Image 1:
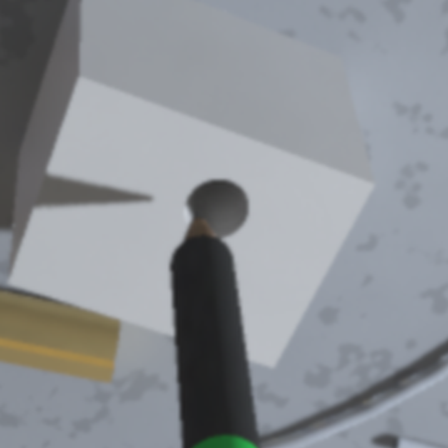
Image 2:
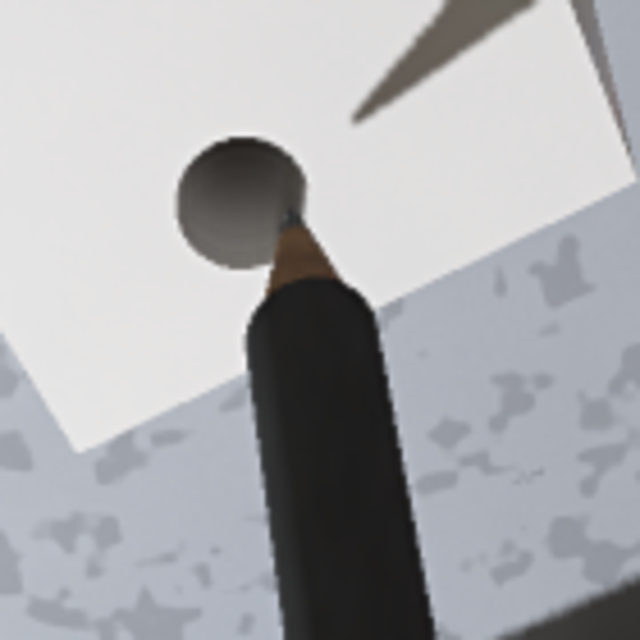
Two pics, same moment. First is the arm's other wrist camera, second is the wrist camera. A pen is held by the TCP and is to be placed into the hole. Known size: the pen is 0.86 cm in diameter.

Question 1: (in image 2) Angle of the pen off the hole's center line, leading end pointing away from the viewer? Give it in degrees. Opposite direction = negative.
-3

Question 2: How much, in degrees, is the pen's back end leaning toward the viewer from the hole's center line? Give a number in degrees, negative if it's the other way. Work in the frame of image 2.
-3

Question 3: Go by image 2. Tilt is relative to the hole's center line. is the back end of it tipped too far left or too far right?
right

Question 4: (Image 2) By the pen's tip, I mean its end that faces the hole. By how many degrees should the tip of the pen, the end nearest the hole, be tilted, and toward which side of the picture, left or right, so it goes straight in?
3° to the right

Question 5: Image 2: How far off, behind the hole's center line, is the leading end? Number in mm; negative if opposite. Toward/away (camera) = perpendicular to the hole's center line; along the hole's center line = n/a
-1.1

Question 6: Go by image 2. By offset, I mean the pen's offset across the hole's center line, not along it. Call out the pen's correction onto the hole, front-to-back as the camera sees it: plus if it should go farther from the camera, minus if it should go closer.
+1.1 mm
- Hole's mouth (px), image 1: (216, 209)
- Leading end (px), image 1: (196, 214)
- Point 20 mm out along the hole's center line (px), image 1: (225, 287)
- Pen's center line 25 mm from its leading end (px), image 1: (205, 304)
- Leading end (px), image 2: (291, 213)
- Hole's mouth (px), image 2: (242, 204)
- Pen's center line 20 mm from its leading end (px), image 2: (319, 388)
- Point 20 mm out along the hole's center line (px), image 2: (250, 361)
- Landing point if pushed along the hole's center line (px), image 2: (289, 184)
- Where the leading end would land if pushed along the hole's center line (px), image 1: (195, 200)

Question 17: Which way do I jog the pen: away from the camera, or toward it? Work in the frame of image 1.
away

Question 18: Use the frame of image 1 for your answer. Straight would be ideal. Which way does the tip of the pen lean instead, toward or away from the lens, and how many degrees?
Away from the lens, 4°

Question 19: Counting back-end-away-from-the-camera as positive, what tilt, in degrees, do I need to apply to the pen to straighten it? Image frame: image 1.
4 degrees

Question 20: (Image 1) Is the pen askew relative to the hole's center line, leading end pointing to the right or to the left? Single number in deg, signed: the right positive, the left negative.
0
